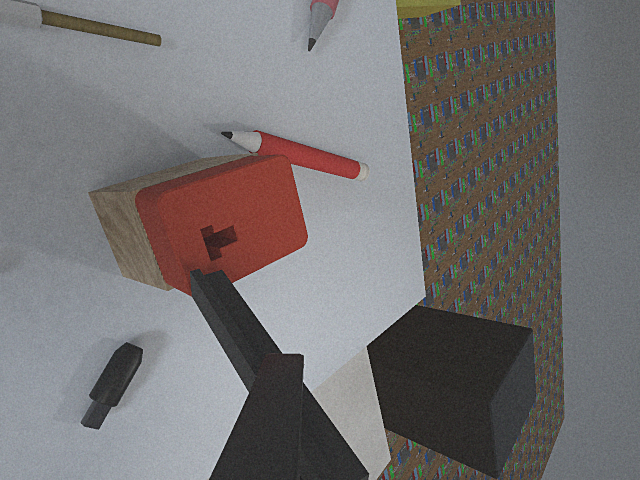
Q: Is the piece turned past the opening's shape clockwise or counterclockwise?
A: clockwise

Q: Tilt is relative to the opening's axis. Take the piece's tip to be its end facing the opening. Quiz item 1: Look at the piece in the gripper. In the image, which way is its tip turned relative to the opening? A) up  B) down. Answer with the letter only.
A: A

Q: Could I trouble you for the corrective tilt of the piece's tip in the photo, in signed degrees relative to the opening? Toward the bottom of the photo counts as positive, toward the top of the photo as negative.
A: +23°

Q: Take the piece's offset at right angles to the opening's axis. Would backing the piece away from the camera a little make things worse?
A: No

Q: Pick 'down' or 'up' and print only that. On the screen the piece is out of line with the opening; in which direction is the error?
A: down

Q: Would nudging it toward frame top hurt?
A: No

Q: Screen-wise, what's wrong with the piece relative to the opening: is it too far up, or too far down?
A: It's too far down on the screen.

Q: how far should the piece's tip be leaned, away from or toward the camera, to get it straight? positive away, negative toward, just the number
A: +8°

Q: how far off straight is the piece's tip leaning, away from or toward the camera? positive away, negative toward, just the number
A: -8°
